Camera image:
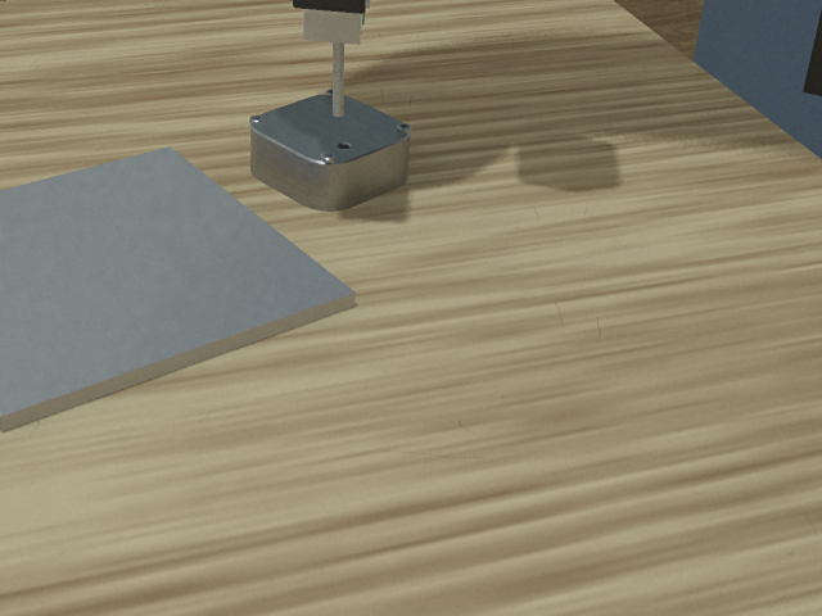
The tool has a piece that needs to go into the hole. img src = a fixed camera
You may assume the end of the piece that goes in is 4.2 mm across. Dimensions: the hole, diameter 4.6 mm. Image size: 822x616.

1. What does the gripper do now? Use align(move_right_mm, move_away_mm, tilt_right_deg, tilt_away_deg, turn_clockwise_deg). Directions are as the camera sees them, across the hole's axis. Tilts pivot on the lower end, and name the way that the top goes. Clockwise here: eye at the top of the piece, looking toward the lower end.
align(2.2, -0.2, 1, -5, 0)
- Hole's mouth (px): (343, 145)
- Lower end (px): (338, 114)
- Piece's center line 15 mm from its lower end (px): (338, 75)
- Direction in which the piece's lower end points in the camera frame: [-0.03, 0.89, 0.46]
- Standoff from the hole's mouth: 12.5 mm
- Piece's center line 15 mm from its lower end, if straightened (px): (339, 77)
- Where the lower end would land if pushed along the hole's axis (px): (337, 145)
